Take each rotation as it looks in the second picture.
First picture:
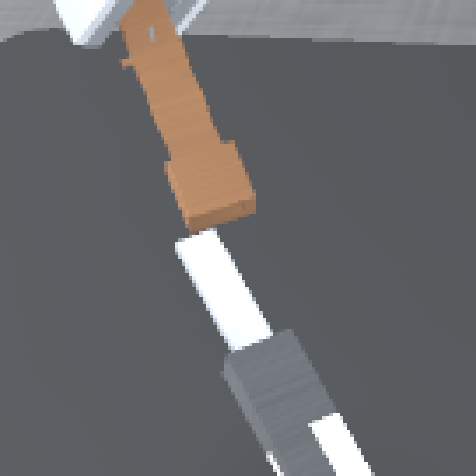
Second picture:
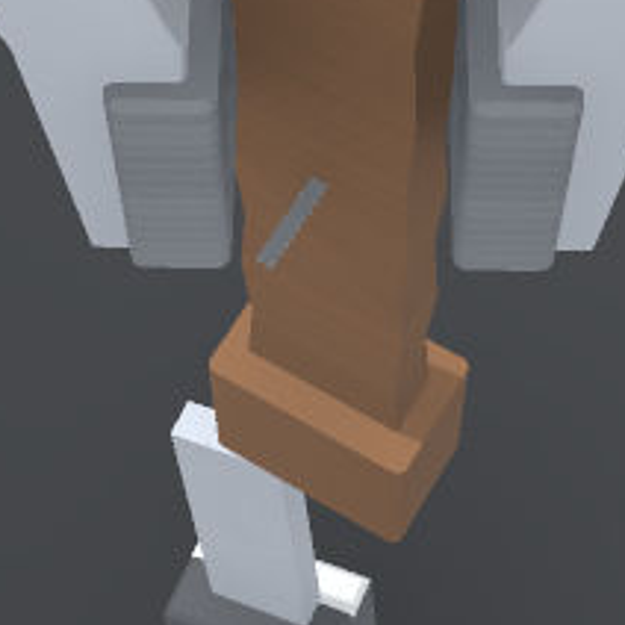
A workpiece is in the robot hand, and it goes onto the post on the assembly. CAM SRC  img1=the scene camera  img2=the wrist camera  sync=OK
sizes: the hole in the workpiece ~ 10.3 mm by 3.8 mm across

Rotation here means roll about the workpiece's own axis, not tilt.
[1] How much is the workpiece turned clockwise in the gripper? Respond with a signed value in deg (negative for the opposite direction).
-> 30
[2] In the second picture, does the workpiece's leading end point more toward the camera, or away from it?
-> Away
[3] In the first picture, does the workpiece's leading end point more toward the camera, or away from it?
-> Toward
